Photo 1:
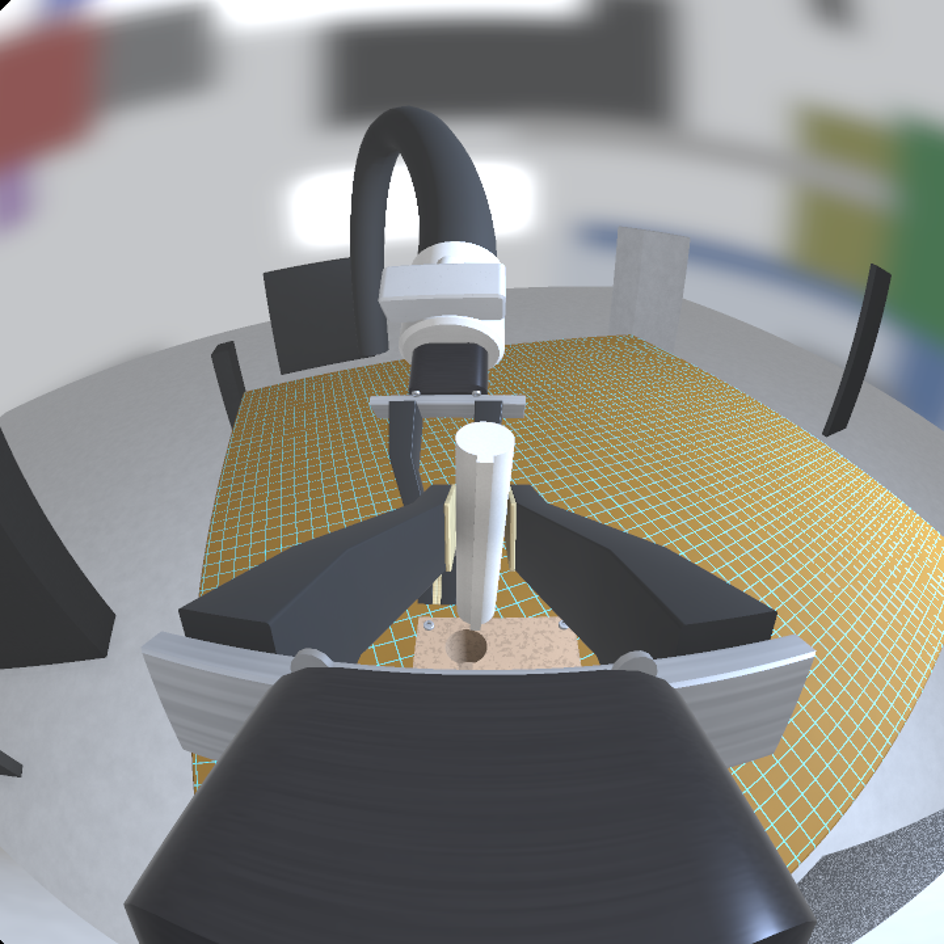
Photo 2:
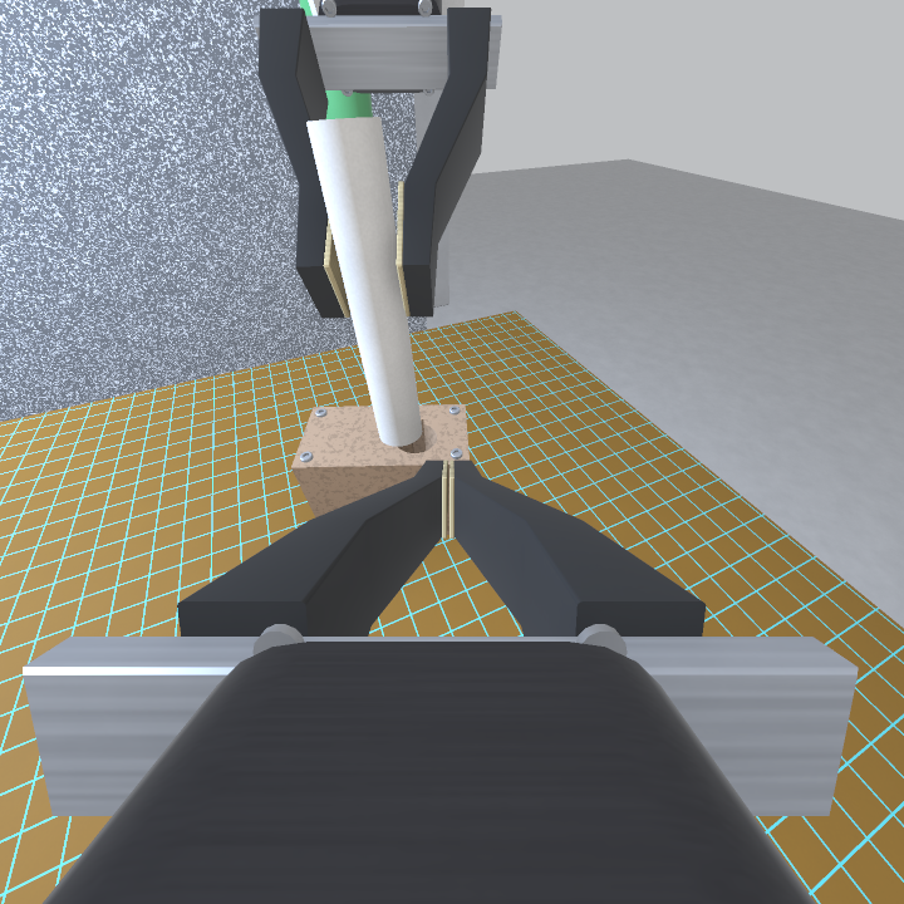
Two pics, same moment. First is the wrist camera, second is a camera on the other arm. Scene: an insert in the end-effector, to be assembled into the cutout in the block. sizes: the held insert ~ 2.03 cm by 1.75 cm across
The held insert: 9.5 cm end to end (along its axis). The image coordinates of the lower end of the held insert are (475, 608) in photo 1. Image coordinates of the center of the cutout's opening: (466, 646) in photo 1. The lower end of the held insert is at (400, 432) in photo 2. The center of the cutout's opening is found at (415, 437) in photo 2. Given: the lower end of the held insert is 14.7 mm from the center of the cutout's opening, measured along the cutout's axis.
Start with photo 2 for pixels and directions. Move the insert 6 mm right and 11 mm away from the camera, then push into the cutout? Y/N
No. Tilt the insert's tail end 5.4 degrees towards the camera, pivoting on its leading end. Then make that move, and push it straight in.
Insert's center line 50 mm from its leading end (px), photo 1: (479, 538)
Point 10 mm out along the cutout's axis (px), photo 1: (465, 635)
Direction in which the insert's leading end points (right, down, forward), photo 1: [-0.04, 0.76, 0.65]
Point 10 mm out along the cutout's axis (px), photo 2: (414, 421)
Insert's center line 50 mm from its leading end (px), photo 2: (378, 310)
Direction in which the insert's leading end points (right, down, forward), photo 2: [0.05, 0.75, 0.66]
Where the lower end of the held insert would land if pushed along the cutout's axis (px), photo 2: (404, 457)
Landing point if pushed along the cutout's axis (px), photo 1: (476, 626)
